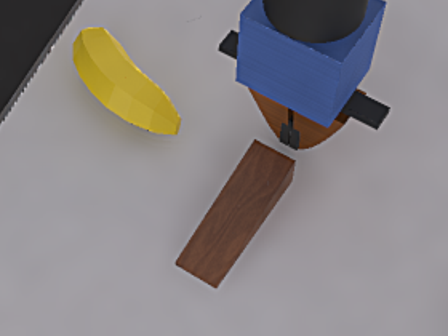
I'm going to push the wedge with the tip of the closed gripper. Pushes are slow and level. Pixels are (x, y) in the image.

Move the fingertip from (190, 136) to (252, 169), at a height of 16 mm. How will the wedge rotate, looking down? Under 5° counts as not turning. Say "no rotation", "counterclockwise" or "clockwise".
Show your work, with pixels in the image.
In the image, it goes mostly right.
The center of mass is at (245, 201). Projected to the push's height, it's at (246, 194).
The push's line passes above the center of mass.
Pushing right, above the center of mass, turns it clockwise.
Answer: clockwise
